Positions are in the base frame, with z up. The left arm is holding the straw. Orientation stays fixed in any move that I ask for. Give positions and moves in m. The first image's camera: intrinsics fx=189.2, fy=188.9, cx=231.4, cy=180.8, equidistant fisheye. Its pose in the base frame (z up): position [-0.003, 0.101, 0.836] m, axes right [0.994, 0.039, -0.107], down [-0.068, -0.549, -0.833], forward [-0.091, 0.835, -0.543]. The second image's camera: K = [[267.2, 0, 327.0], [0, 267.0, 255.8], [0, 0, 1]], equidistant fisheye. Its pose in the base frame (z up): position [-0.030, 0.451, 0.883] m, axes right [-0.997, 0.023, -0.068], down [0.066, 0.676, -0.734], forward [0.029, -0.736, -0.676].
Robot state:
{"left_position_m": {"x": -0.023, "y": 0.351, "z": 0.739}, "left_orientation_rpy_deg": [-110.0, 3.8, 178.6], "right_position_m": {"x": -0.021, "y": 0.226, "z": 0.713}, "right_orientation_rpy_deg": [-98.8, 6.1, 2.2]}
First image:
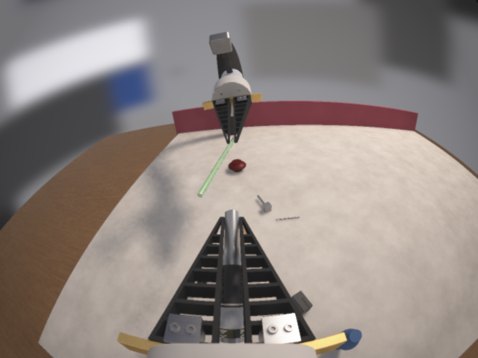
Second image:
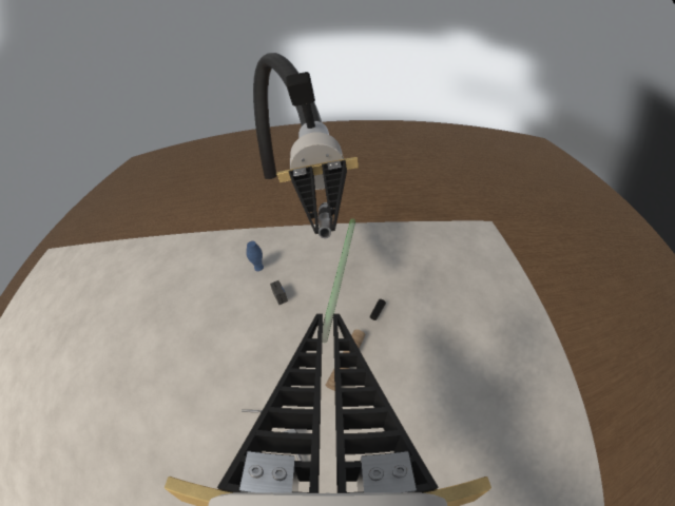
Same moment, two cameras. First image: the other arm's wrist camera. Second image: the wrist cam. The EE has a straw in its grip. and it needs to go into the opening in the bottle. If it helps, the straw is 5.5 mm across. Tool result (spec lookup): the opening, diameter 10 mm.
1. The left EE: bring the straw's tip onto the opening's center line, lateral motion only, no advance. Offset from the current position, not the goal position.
{"x": 0.029, "y": 0.005, "z": -0.013}

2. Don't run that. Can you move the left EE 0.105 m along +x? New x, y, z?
{"x": 0.082, "y": 0.351, "z": 0.739}
